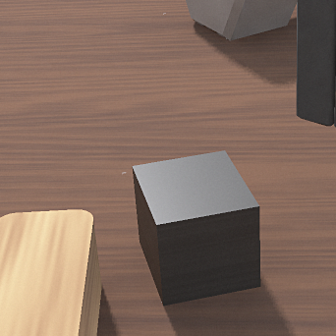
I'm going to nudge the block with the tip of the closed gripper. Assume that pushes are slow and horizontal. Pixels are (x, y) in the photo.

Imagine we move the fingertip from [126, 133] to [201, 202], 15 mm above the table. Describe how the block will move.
It slides, and turns clockwise by about 25° (seen from above).
